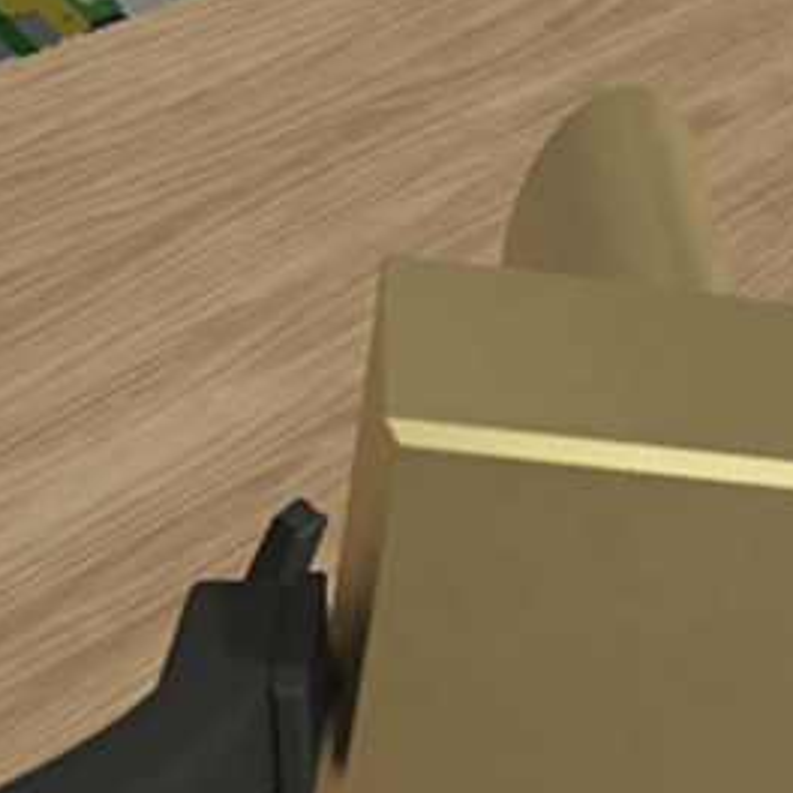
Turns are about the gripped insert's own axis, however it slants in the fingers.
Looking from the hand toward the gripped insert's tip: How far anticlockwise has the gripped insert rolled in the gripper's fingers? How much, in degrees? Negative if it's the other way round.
-9.4
